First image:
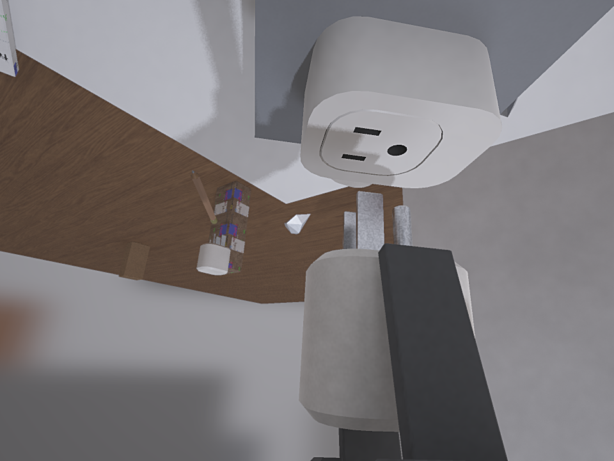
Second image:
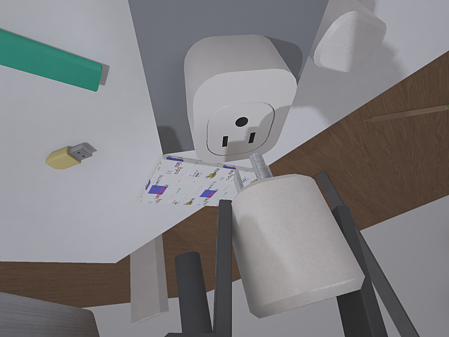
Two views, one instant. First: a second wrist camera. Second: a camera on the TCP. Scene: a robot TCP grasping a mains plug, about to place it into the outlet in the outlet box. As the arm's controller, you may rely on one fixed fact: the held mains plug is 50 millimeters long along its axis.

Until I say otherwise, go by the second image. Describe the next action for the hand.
It's lined up and straight, so guide it straight in.
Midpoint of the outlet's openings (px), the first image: [377, 147]
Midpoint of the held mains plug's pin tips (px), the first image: [380, 205]
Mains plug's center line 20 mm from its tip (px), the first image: [381, 280]
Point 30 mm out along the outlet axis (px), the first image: [380, 248]
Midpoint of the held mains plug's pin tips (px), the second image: [252, 164]
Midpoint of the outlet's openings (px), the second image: [240, 131]
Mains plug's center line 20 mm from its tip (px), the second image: [269, 210]
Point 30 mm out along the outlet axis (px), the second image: [261, 190]
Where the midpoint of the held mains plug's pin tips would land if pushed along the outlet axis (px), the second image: [240, 131]
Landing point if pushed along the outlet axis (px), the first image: [378, 147]
